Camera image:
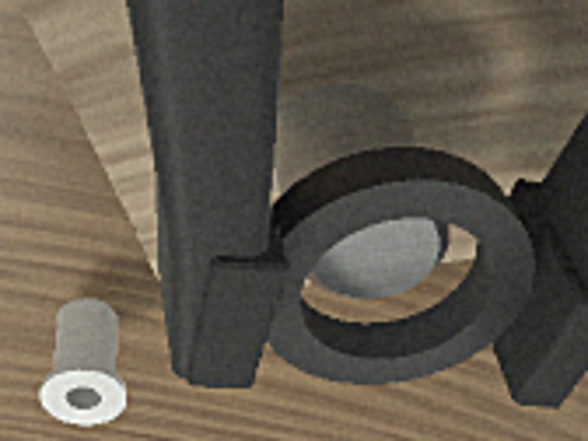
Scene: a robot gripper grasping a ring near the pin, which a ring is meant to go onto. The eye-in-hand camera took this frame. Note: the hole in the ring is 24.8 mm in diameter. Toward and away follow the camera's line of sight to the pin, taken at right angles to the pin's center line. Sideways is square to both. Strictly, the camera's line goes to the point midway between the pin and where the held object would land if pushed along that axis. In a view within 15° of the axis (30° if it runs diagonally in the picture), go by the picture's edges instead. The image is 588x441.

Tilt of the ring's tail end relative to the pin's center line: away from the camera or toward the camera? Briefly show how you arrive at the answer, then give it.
Leading end at (385, 258)
10 mm back along its center line: (406, 315)
If it were straight, that would be at (400, 312)
The difference has a component of 3.8 px away from the camera
At about 5.84 px/mm, that's 3.8 / 5.84 = 0.7 mm
Its tail end leans asin(0.7 / 10) = 4° that way, so its leading end points toward the camera
Answer: away
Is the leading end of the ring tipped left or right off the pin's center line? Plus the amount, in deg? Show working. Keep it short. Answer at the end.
Leading end at (385, 258)
10 mm back along its center line: (406, 315)
If it were straight, that would be at (400, 312)
The difference has a component of 4.7 px right
At about 8.18 px/mm, that's 4.7 / 8.18 = 0.6 mm
Its tail end leans asin(0.6 / 10) = 3° that way, so its leading end points left
Answer: left, 3°
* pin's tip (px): (374, 250)
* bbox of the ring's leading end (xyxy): [246, 145, 515, 348]
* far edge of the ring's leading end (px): (407, 342)
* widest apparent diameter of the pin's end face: 132 px
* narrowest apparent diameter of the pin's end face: 100 px
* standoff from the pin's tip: 1.7 mm
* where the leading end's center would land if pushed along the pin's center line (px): (382, 249)
